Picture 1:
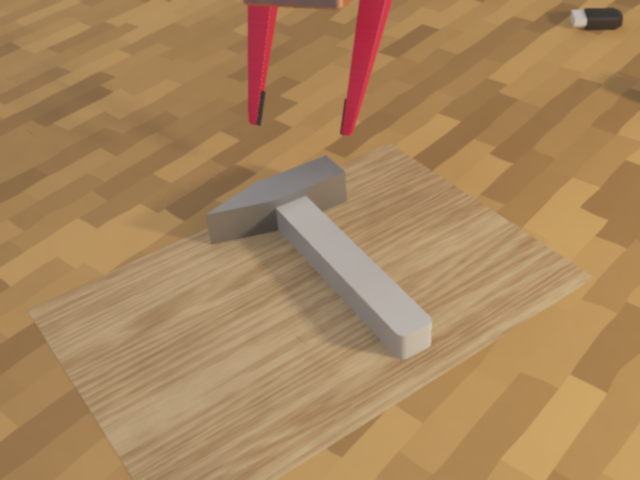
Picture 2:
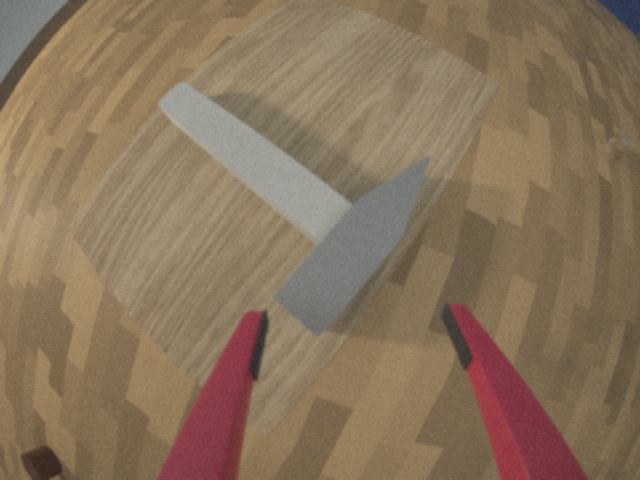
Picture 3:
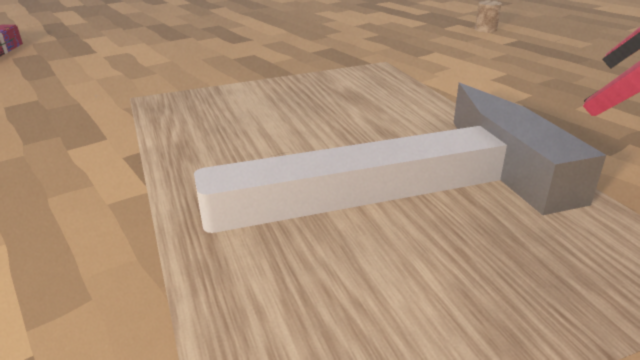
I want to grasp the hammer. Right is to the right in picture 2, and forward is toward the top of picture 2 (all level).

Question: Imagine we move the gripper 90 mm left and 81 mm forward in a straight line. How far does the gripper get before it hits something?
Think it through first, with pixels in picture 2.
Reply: Path of the gripper's tip: (358, 315) to (157, 127)
Height above the table: 53 mm to 53 mm
Nothing is in the way.
Answer: All the way
